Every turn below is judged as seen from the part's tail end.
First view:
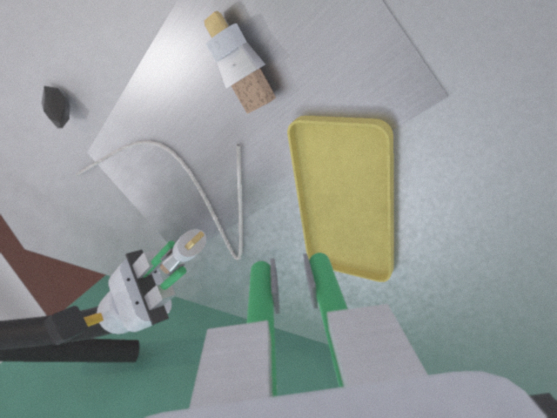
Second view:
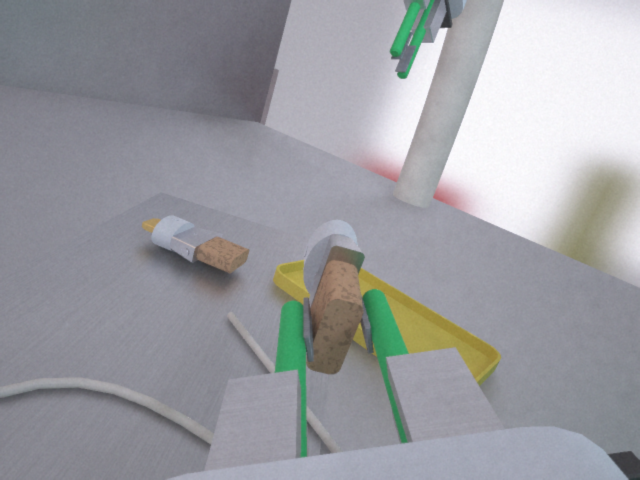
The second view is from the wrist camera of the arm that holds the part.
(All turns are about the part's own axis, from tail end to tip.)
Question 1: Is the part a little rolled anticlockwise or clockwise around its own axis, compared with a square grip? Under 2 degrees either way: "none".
Clockwise
